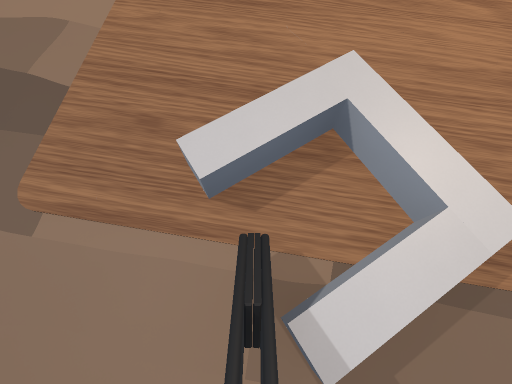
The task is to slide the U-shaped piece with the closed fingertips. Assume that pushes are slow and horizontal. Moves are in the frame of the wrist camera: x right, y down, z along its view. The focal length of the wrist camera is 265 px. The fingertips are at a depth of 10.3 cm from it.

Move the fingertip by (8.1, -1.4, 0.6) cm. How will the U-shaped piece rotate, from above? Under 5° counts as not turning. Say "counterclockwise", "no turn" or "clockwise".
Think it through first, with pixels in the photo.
The push goes from (253, 252) to (451, 213).
In the photo, it goes mostly right.
The center of mass is at (351, 180).
The push's line passes below the center of mass.
Pushing right, below the center of mass, turns it counterclockwise.
Answer: counterclockwise
